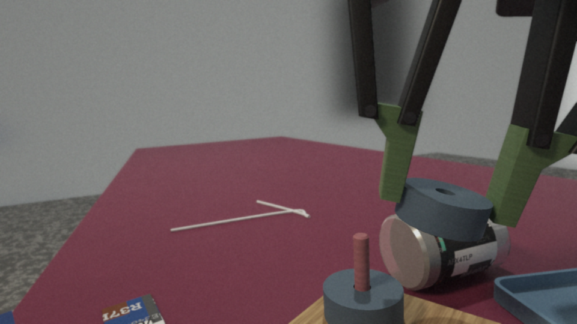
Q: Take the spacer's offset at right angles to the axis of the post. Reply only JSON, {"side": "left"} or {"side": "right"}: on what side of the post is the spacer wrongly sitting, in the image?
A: {"side": "right"}

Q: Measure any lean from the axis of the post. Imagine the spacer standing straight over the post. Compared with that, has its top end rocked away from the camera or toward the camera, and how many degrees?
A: Toward the camera, 2 degrees.

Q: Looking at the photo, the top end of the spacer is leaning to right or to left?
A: right

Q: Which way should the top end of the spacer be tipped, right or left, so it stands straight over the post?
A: It should be tipped left.

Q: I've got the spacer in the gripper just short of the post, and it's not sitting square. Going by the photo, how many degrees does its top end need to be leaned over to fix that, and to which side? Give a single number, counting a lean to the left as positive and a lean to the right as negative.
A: 13°
